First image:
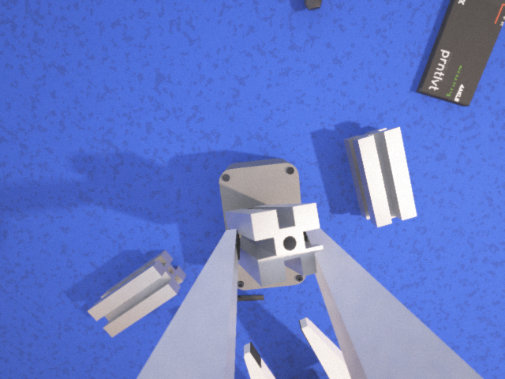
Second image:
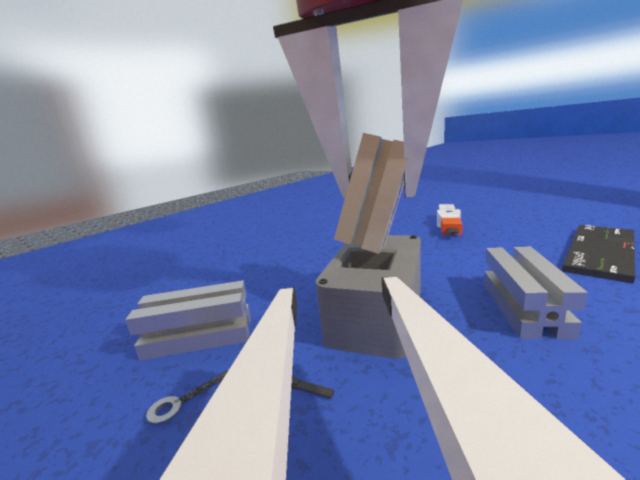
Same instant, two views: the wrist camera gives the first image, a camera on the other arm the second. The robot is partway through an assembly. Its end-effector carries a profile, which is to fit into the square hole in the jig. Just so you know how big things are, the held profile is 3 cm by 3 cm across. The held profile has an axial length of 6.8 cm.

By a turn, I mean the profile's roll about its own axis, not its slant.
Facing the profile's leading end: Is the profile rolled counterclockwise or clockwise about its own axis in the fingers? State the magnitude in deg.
2° clockwise
